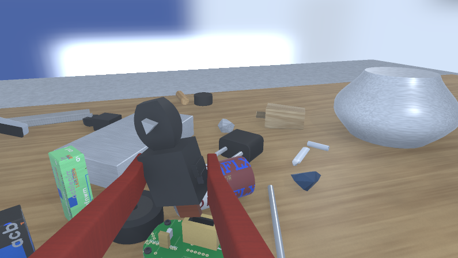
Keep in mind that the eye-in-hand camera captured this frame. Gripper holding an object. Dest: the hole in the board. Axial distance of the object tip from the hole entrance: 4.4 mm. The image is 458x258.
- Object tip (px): [191, 215]
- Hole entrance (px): [202, 220]
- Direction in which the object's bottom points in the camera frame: [0.28, 0.92, 0.27]
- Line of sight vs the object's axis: 58 degrees
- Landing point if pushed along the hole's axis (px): [191, 222]
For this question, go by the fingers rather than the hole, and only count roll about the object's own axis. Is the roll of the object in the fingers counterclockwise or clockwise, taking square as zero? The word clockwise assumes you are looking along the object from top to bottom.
Clockwise
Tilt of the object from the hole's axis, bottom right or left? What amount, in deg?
15 degrees right
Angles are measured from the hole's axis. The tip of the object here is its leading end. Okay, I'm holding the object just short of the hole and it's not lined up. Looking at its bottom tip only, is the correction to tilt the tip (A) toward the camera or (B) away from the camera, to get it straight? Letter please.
B
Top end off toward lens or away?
away
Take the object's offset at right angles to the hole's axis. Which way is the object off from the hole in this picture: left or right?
left
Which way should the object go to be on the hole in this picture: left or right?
right
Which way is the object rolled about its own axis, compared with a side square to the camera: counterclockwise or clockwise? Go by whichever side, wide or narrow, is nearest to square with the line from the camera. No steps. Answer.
Clockwise
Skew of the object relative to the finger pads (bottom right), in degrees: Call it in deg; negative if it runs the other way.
+17
